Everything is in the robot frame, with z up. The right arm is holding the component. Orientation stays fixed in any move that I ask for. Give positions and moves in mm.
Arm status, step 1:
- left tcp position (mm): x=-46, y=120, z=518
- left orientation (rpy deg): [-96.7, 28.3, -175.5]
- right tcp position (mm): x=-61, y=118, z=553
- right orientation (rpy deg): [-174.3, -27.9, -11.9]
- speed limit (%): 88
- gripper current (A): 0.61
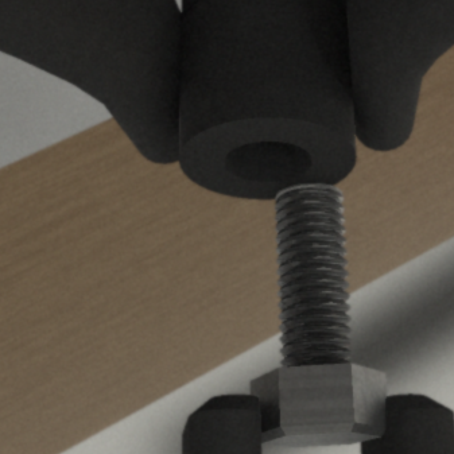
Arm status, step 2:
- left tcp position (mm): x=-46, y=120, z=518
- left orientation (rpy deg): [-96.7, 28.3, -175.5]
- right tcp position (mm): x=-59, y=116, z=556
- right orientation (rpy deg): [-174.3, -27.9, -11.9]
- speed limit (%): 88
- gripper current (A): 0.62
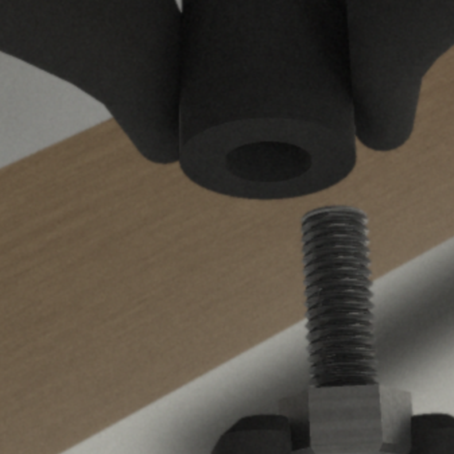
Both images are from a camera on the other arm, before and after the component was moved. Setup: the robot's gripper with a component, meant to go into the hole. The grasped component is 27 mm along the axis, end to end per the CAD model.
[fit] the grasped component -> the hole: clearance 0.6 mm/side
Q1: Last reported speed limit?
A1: 88%
